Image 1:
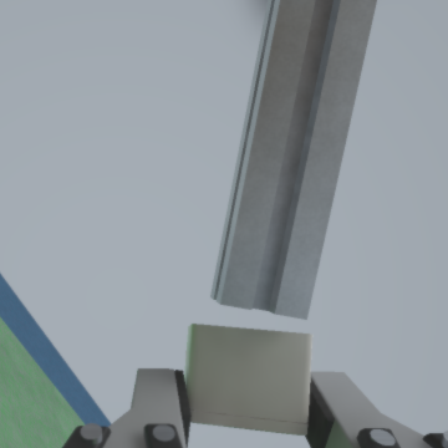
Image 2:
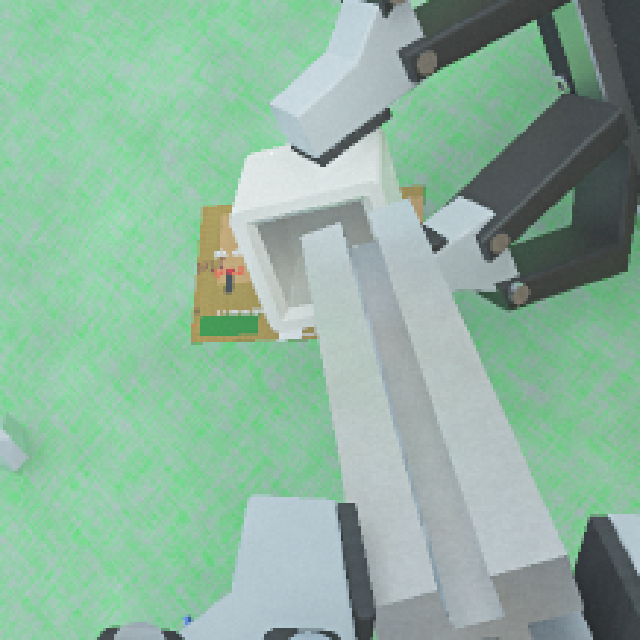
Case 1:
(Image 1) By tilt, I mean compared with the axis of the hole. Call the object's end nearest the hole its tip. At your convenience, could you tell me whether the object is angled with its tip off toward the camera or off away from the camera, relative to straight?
Away

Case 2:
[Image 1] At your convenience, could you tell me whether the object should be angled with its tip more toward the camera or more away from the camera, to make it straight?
Toward

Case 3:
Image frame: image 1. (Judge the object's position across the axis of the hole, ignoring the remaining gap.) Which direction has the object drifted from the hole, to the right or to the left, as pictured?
It has drifted to the right.

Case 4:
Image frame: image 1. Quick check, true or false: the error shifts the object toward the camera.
True

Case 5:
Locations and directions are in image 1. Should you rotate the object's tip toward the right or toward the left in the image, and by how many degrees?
Toward the right, 7°

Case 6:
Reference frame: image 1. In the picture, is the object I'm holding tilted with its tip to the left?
Yes

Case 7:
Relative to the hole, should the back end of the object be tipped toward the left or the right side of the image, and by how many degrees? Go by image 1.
Toward the left side, 7 degrees
